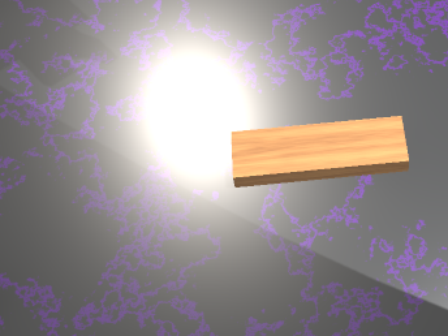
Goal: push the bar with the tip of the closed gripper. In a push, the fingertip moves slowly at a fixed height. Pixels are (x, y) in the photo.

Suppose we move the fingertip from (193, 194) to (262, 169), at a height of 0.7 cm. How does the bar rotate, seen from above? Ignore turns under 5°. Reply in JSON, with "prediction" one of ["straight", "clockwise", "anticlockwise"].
{"prediction": "straight"}
